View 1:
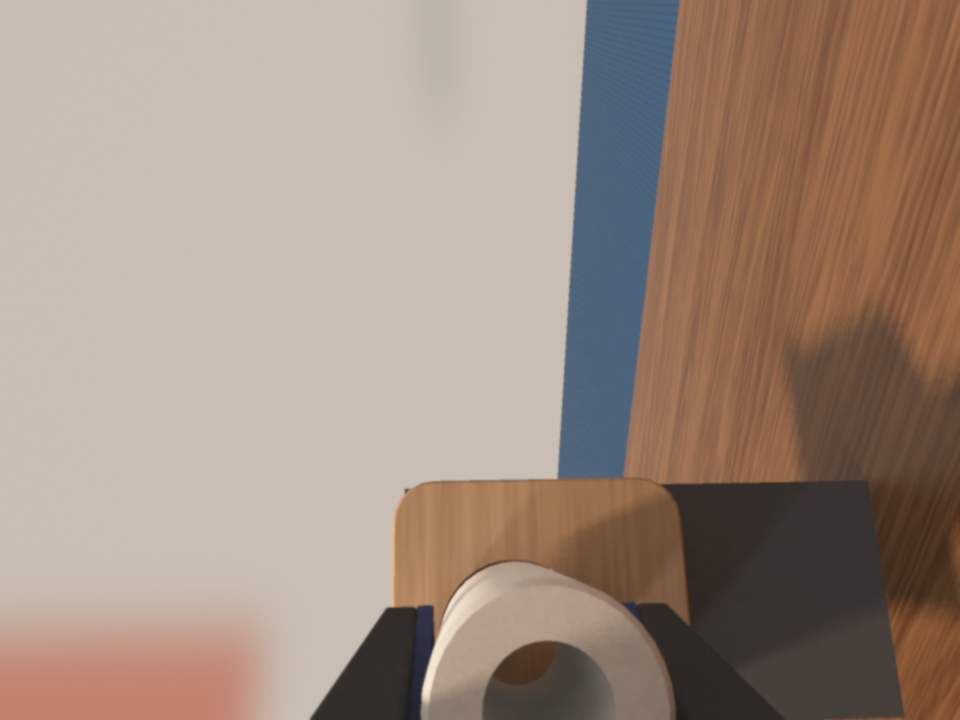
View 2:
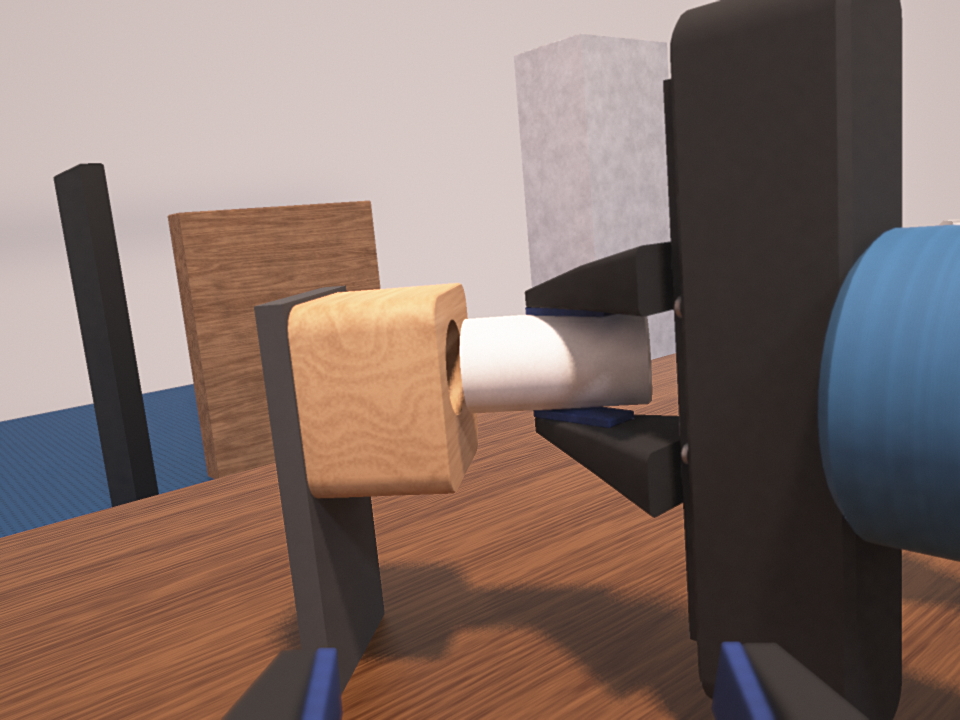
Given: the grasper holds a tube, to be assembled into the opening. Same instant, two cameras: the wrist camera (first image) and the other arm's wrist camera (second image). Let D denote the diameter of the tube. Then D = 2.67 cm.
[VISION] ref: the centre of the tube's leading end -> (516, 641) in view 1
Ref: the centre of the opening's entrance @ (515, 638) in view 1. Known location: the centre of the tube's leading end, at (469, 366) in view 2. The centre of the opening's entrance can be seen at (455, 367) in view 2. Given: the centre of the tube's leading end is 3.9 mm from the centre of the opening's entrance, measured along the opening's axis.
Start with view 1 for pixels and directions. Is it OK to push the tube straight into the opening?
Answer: Yes. It's lined up and straight, so slide it straight in.
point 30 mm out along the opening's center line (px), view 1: (529, 669)
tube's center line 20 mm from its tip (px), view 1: (526, 661)
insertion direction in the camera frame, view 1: [-0.01, 0.25, 0.97]
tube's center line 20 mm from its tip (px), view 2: (539, 362)
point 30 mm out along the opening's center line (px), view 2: (561, 360)
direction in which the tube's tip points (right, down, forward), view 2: [-0.98, 0.06, 0.17]
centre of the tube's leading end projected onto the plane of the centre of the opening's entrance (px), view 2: (455, 367)
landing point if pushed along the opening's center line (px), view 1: (515, 638)
